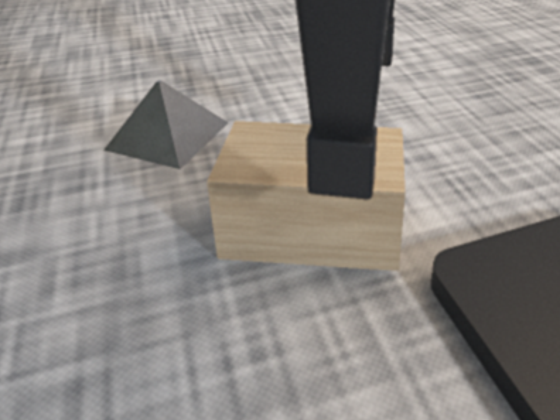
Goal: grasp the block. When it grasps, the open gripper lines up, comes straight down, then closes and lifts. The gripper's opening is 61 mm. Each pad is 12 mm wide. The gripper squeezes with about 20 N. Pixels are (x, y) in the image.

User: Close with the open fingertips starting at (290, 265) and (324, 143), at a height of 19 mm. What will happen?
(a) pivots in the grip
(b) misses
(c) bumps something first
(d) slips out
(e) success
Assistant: e
